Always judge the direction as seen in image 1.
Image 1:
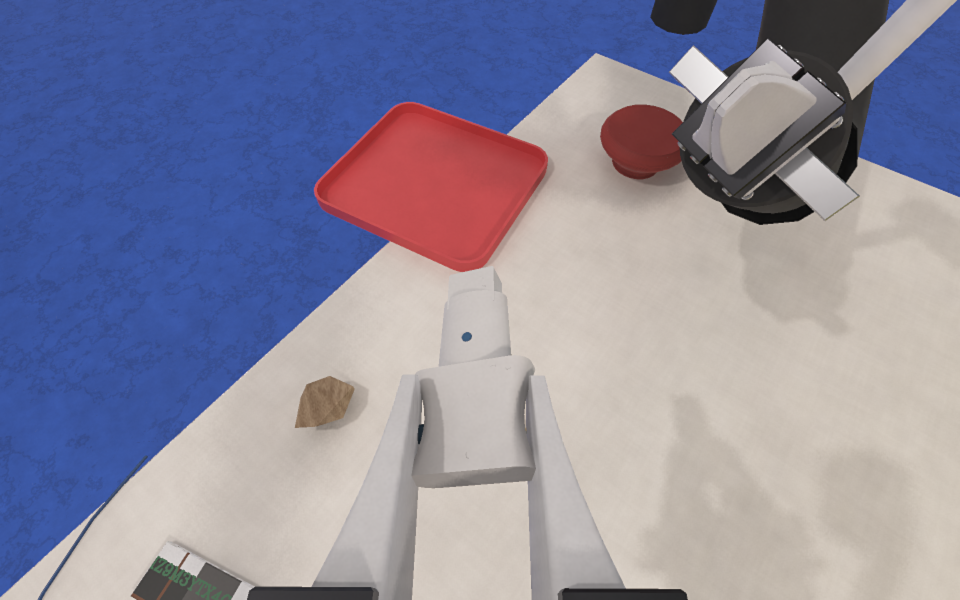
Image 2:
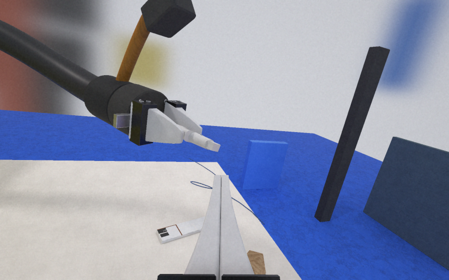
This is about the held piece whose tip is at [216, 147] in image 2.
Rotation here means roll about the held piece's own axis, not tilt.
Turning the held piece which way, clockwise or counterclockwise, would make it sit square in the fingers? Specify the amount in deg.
19 deg clockwise
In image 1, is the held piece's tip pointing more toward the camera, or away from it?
Away
